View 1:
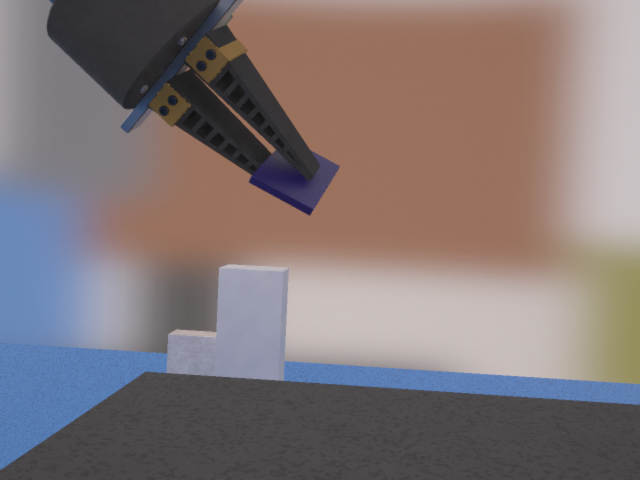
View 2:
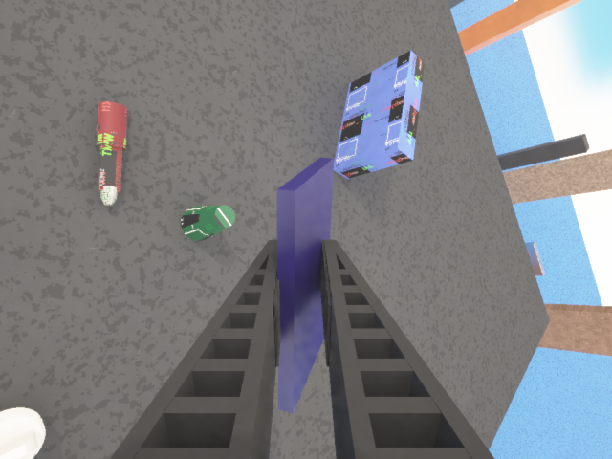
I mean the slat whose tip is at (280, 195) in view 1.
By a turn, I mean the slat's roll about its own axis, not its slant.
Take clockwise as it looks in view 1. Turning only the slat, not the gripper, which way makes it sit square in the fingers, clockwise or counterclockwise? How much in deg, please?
Clockwise, 18°
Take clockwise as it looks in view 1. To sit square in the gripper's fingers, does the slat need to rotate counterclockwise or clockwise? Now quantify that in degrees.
Clockwise, 18°
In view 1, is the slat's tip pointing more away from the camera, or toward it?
Toward
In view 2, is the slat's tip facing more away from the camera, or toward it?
Away
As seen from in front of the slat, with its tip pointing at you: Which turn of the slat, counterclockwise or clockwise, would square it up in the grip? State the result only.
Clockwise
